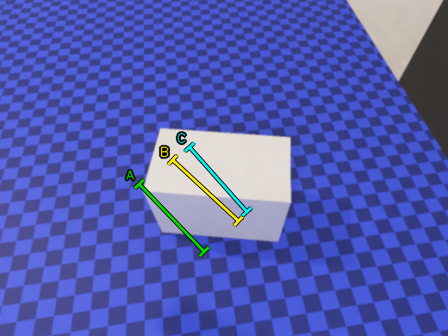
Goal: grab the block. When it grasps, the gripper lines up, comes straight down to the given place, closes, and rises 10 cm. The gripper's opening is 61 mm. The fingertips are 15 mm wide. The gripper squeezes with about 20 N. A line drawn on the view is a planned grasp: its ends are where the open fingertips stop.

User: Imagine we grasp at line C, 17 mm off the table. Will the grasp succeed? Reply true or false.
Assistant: false
